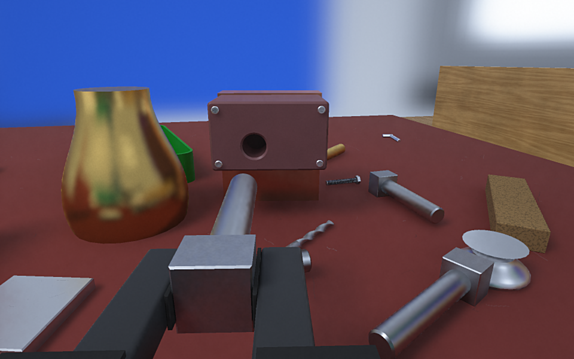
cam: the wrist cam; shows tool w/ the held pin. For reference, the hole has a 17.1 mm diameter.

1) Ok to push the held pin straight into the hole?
Yes. It's lined up and straight, so guide it straight in.
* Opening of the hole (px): x=254, y=146
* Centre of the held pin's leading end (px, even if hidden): x=243, y=185
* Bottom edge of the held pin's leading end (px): x=244, y=196
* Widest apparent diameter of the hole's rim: 24 px
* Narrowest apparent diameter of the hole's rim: 23 px
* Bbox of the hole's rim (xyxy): [242, 134, 266, 158]
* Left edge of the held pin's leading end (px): x=232, y=186
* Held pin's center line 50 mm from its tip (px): x=230, y=235
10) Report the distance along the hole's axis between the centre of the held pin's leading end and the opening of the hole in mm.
Unclear from nearly end-on: about 72 to 97 mm. A side view would settle it.
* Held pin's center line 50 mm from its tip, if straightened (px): x=230, y=235
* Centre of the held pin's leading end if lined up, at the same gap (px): x=243, y=185
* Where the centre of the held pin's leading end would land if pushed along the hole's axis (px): x=254, y=146
